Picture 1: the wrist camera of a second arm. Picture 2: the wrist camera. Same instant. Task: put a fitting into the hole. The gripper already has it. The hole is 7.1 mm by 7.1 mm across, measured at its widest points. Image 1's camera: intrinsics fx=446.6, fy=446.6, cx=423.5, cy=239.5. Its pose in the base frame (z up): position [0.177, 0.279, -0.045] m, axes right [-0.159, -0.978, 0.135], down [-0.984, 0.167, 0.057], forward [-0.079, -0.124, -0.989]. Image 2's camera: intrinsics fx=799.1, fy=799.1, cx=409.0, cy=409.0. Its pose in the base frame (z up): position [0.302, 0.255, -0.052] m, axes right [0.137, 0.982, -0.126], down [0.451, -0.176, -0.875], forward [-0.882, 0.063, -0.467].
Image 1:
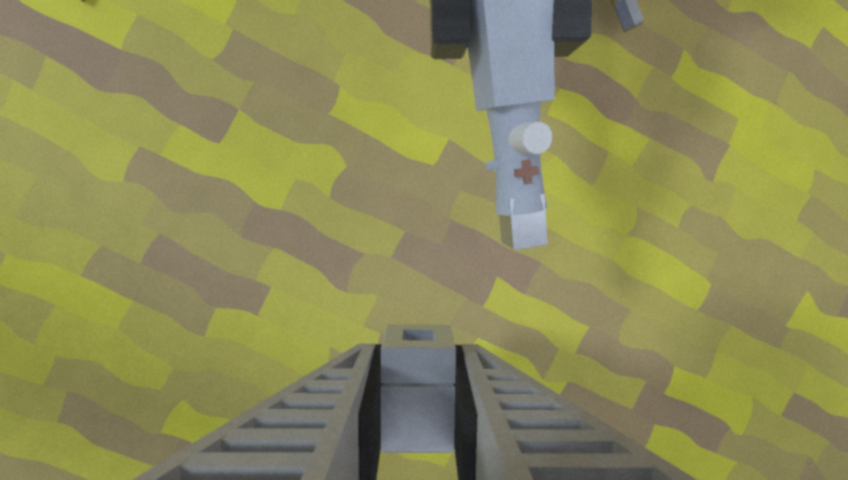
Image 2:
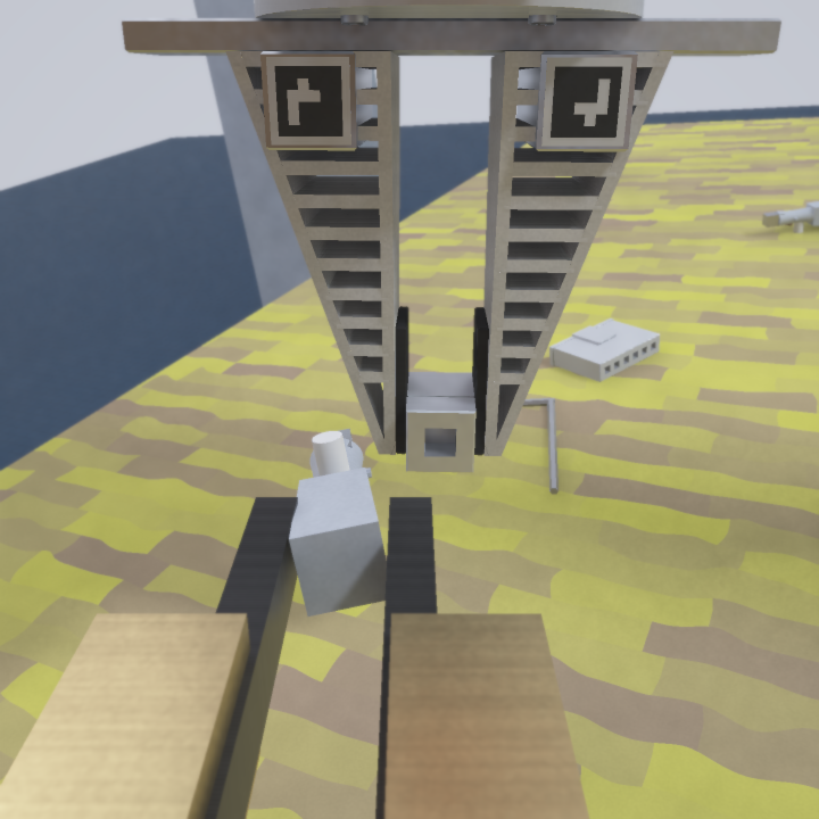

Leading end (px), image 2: (336, 447)
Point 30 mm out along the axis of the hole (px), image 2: (441, 513)
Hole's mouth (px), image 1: (418, 334)
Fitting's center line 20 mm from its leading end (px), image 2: (338, 488)
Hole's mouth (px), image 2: (440, 442)
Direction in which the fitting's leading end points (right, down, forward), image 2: [-0.11, -0.31, 0.95]
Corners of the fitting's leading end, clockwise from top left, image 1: (501, 242), (532, 237), (547, 244), (513, 250)
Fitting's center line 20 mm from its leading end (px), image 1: (515, 140)
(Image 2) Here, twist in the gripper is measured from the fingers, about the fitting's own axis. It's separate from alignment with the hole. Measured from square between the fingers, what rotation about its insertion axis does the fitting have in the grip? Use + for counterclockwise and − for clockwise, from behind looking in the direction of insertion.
10°
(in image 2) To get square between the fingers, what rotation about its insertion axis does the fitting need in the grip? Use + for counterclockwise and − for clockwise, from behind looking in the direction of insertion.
-10°
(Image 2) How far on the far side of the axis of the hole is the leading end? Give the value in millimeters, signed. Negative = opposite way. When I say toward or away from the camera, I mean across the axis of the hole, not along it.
-7.6
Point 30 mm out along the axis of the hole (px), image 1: (419, 200)
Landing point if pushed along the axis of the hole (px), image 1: (519, 351)
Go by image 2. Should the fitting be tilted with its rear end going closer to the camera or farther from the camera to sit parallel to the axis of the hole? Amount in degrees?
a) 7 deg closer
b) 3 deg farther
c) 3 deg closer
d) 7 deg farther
d
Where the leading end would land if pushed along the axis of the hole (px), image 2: (347, 401)
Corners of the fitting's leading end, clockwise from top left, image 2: (315, 434), (349, 427), (356, 459), (322, 466)
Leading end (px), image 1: (523, 243)
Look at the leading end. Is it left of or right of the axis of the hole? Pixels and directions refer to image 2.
Left
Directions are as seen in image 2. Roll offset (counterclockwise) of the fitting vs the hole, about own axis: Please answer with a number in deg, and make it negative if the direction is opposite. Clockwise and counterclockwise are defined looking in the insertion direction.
10
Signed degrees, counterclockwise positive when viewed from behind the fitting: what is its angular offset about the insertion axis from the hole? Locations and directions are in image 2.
+10
